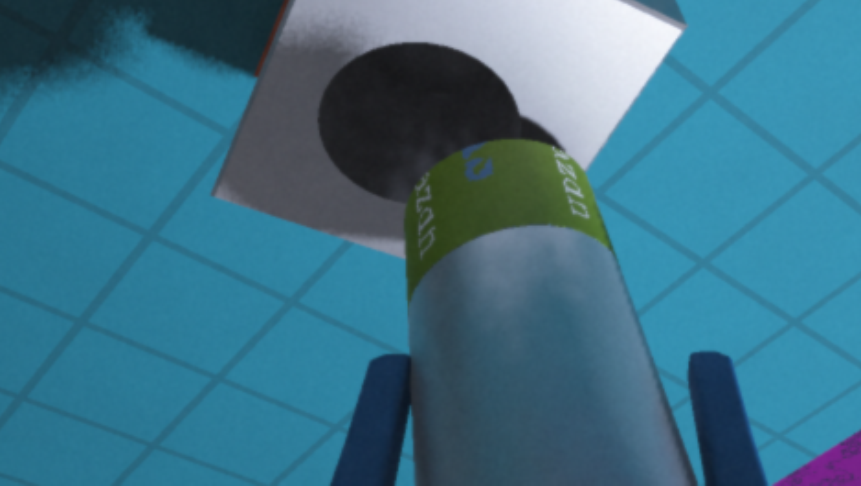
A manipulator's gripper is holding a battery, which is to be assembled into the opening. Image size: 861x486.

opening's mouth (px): (420, 129)
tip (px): (500, 212)
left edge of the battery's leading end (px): (404, 216)
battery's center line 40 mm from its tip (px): (543, 430)
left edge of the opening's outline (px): (318, 121)
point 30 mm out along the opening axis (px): (397, 257)
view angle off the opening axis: 36.6°
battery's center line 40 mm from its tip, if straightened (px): (496, 429)
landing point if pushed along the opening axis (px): (500, 183)
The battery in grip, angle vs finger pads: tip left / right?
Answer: left
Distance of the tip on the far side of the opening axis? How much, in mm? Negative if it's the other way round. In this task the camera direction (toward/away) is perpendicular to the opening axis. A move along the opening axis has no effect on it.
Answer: 11
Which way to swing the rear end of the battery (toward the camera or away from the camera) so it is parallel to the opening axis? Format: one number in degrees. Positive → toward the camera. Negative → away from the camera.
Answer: 0.9
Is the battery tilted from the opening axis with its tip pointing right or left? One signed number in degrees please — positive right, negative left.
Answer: -8.8
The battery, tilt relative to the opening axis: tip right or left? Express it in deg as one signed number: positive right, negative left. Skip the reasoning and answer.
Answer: -8.8
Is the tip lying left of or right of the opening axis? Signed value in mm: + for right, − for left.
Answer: 15
